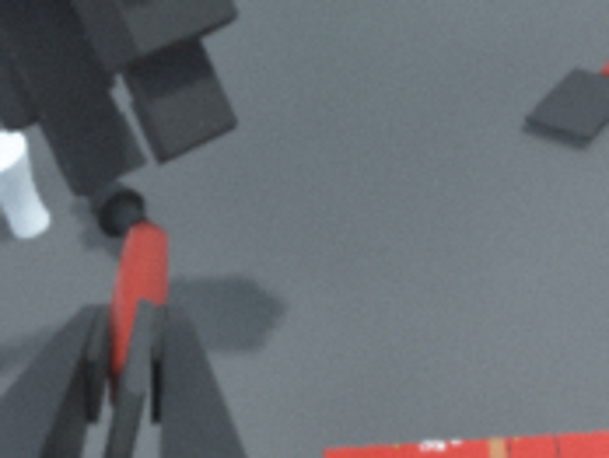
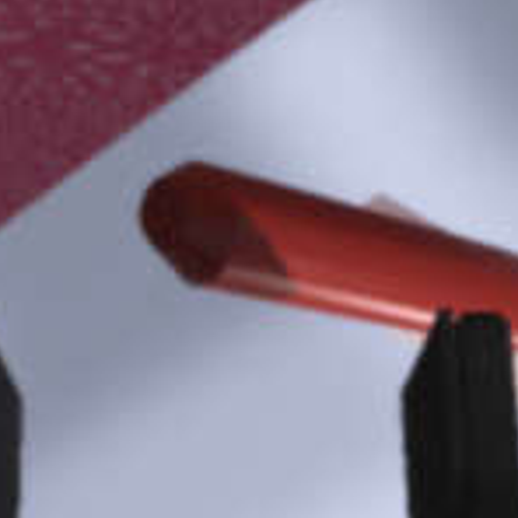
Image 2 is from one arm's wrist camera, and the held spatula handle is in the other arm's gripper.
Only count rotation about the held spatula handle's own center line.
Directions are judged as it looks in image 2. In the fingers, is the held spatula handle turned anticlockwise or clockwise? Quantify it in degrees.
12.1° anticlockwise
